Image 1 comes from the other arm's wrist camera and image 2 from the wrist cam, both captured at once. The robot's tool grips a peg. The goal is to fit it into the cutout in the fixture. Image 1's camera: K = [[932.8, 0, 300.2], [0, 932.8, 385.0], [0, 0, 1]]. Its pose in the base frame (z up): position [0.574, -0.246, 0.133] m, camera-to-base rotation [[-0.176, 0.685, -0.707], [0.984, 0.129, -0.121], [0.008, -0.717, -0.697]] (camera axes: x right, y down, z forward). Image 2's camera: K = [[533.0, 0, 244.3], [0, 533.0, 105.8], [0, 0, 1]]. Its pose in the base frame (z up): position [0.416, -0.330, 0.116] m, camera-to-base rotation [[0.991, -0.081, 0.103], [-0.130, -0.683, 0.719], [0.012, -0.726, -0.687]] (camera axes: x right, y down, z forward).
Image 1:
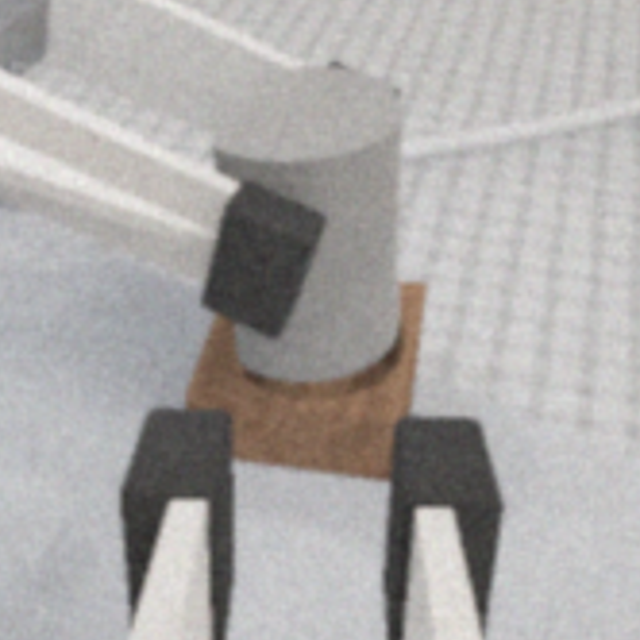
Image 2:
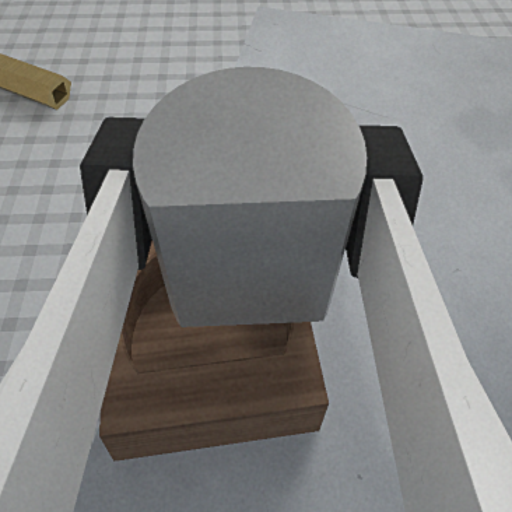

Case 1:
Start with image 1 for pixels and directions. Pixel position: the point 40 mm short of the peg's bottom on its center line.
[299, 149]
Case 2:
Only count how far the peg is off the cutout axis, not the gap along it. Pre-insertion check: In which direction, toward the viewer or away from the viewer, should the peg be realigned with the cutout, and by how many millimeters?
Away from the viewer, 10.1 mm
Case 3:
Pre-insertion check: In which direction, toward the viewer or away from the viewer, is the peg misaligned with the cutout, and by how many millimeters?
Toward the viewer, 10.1 mm
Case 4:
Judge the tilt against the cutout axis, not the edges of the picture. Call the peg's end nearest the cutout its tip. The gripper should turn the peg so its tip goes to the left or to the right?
So the tip goes to the left.
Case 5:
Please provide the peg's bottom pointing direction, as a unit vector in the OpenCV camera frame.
[0.05, 0.74, 0.67]
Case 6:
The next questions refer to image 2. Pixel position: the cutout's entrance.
[207, 308]
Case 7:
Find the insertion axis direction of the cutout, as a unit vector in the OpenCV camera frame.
[-0.01, 0.73, 0.69]
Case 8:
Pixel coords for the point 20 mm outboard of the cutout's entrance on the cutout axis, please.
[204, 265]
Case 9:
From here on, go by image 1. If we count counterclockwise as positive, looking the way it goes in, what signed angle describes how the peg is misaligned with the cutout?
-5°
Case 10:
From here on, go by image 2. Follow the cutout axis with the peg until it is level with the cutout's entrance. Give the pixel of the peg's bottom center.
[249, 302]
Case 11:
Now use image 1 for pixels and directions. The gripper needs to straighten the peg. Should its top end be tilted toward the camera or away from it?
toward
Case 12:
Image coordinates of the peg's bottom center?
[309, 323]
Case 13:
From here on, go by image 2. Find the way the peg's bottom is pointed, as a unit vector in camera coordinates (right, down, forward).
[0.01, 0.68, 0.74]
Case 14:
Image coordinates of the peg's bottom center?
[250, 276]
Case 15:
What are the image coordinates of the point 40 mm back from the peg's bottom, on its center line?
[249, 174]
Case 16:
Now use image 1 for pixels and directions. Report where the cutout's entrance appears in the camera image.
[314, 335]
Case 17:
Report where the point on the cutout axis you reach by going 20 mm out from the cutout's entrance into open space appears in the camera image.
[316, 264]
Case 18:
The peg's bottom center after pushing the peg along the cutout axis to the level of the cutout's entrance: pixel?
[308, 365]
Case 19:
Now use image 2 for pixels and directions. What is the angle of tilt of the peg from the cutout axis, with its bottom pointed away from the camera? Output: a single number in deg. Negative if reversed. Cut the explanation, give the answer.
4
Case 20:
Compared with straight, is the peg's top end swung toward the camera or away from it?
The top end is swung toward the camera.
